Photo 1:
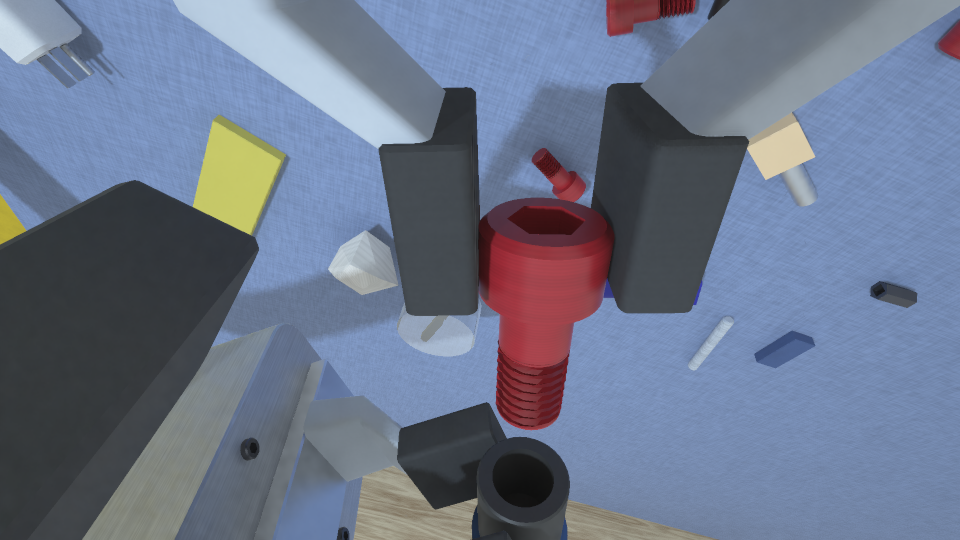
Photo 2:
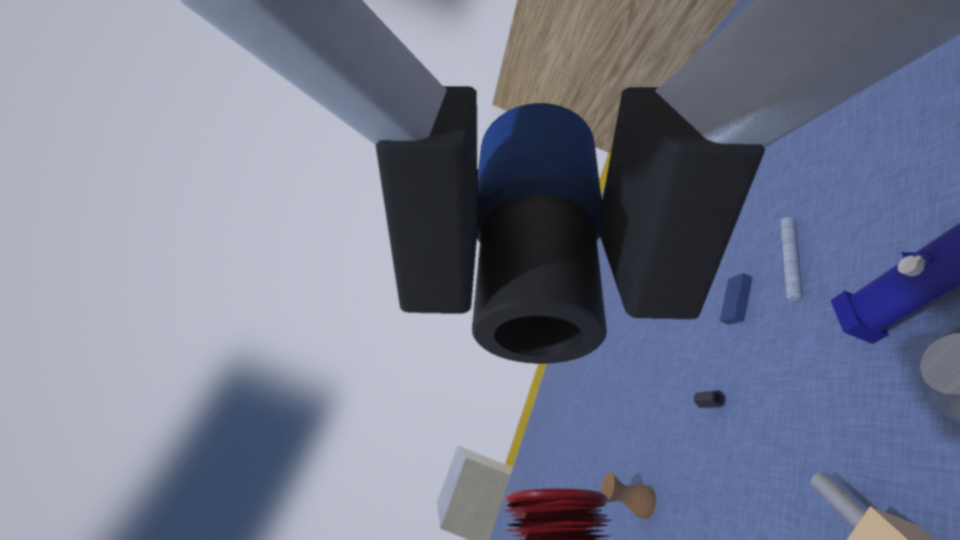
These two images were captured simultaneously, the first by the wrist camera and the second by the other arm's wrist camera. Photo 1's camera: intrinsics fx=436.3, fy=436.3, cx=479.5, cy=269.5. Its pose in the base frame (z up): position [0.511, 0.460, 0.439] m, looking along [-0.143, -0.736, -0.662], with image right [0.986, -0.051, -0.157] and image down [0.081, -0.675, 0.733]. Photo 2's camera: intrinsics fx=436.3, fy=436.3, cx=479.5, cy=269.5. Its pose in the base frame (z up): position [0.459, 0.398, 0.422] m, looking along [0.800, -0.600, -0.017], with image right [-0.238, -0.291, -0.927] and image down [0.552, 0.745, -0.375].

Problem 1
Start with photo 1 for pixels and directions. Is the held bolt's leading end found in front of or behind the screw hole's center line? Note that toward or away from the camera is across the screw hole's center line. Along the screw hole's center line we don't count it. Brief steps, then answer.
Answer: Photo 1: tip at (528, 404), screw hole at (523, 476)
Photo 2: tip at (555, 495), screw hole at (537, 337)
Let g be the gap along the axis, d the offset away from photo 1's camera, and s the offset to the right in photo 1
s ≈ 0.0 mm
In photo 1 it looks 11.7 mm out along the axis: 0.51 g + 0.86 d = 11.7
In photo 2 it looks 17.8 mm out along the axis: 0.89 g + 0.15 d + 0.43 s = 17.8
Solving: g = 19.7 mm, d = 1.9 mm
Answer: Behind
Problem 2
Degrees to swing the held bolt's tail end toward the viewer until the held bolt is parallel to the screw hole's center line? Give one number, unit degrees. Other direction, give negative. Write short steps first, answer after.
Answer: If it were straight, the held bolt would be seen about 39° from end-on
It's seen about 42° from end-on
Its tail end leans 42 - 39 = 3° away from the viewer, so its tip points toward the viewer
Answer: 3
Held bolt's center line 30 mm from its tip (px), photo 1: (542, 259)
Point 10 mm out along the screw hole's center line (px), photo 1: (525, 446)
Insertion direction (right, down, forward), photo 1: [0.01, 0.83, 0.56]
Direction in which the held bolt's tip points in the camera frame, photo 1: [-0.01, 0.86, 0.51]
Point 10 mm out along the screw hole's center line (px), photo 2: (538, 408)
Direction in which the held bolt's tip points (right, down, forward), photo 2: [0.01, -0.83, 0.56]
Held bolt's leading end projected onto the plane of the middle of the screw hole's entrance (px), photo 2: (551, 339)
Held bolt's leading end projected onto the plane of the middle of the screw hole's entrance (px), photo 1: (523, 467)
